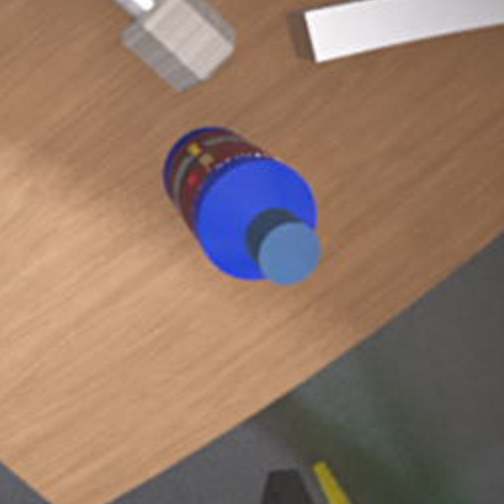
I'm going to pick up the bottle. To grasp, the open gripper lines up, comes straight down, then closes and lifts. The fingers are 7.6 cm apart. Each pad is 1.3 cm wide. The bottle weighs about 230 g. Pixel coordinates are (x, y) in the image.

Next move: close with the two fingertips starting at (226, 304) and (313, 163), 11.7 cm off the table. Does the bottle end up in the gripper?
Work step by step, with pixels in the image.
Way in: clear.
The fingers overlap it by 2.1 cm from their tips.
Width at the pads: 2.7 cm
Once gripped, the pads press on it head-on.
Weight: about 230 g
Center of mass: (236, 199), 0.2 cm horizontally from the middle of where it's gripped
The pads can hold that.
Answer: Yes.
